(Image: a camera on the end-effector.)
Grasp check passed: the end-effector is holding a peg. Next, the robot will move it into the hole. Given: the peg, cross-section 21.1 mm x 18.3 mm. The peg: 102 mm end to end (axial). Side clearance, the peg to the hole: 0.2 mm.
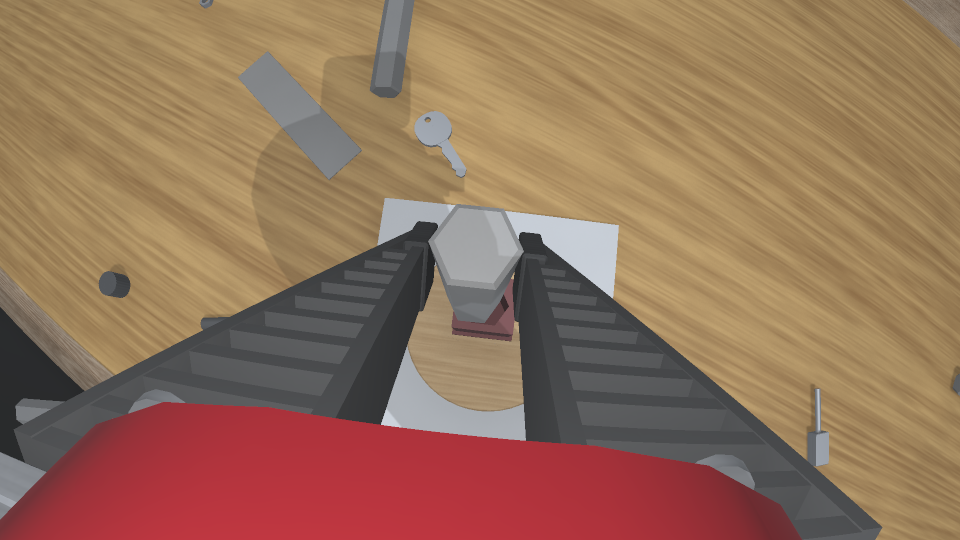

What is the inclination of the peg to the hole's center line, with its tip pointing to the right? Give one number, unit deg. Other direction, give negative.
-1

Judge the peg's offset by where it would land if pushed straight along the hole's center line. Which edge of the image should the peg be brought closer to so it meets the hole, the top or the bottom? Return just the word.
top

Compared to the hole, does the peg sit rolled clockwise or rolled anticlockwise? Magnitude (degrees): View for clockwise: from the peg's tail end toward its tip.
Anticlockwise, 1 degree

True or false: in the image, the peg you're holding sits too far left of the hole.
True

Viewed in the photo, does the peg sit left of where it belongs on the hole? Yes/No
Yes

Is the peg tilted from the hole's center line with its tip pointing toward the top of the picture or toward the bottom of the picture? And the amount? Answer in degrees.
Down, 1 degree

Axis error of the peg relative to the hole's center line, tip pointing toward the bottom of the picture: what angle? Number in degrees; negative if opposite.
1

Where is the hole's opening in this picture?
(485, 303)

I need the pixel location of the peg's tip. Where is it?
(473, 299)

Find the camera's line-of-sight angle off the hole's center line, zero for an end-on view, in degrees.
5 degrees

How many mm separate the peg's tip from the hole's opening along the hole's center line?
Can't tell exactly from nearly end-on: probably 26 to 52 mm. A look from the side would help.

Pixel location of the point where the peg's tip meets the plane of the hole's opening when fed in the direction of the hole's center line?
(474, 305)

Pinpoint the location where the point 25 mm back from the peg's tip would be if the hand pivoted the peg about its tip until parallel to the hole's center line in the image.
(472, 292)
